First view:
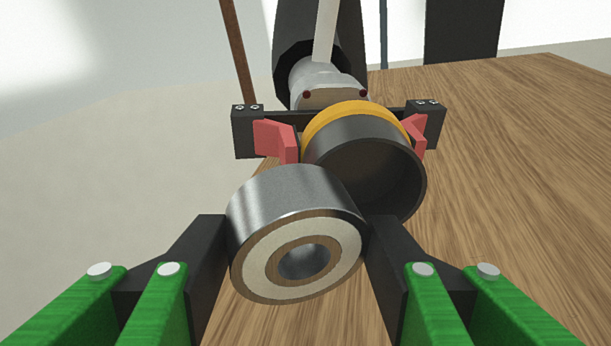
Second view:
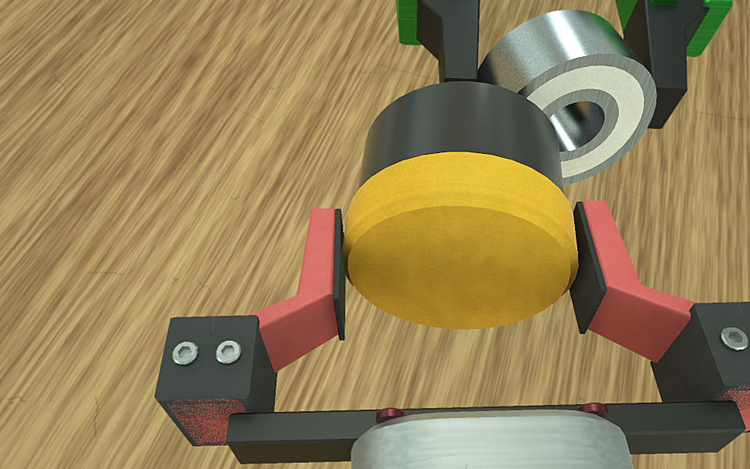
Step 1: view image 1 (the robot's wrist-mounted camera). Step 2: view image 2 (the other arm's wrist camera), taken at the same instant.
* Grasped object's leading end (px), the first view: [288, 214]
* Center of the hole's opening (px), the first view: [364, 193]
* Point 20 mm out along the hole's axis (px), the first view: [374, 227]
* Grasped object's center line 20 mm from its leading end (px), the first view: [303, 258]
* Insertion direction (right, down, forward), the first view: [-0.02, -0.54, 0.84]
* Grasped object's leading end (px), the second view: [573, 127]
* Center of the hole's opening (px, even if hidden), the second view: [459, 157]
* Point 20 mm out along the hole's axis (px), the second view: [461, 106]
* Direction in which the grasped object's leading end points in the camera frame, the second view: [0.16, 0.74, -0.65]
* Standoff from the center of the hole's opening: 13.7 mm
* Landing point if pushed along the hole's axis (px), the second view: [578, 163]
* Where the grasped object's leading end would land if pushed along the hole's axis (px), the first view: [289, 192]
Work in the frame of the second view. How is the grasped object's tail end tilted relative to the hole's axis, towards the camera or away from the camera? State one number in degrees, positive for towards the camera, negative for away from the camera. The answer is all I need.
-1
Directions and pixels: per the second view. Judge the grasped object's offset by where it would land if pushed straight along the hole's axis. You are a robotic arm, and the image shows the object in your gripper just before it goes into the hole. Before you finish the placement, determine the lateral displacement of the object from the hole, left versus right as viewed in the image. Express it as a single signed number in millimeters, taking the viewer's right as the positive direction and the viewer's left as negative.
+29.9 mm
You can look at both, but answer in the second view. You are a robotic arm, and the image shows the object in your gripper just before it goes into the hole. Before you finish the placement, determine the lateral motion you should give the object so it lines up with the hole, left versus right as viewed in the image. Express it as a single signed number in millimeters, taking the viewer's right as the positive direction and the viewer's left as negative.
-29.9 mm
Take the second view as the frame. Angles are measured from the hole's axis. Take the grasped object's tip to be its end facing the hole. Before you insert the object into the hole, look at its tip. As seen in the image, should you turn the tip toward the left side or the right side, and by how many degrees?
The left side, 16 degrees
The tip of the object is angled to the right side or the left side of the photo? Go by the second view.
It is angled to the right side.
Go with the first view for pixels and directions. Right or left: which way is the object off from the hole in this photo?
It's off to the left.
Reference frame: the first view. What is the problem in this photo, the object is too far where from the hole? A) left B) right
A
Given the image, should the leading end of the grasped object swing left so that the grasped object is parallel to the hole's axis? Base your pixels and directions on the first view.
No
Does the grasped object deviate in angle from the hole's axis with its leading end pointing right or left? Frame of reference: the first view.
Left
